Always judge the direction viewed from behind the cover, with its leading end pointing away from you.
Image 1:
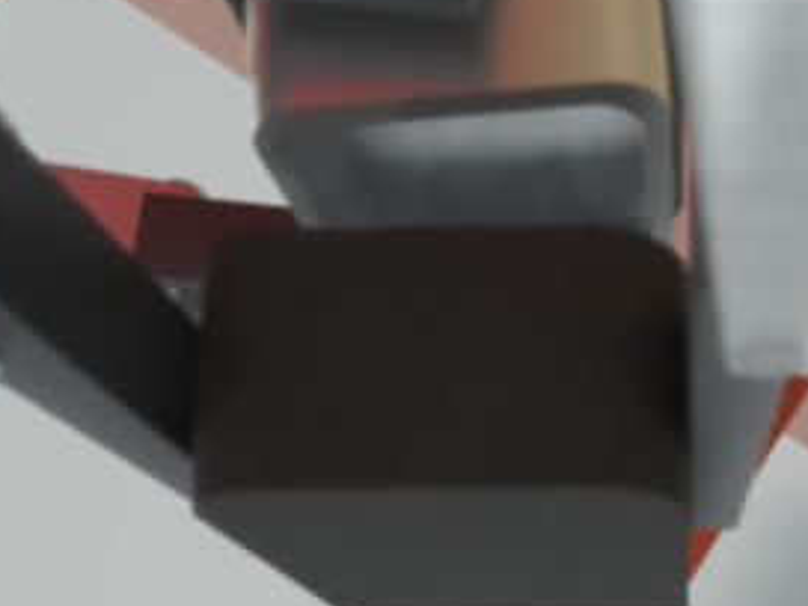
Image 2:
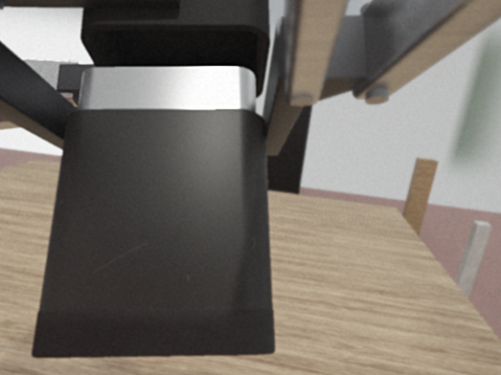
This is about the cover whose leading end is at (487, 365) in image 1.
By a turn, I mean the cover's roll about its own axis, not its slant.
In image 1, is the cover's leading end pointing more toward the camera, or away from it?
Away
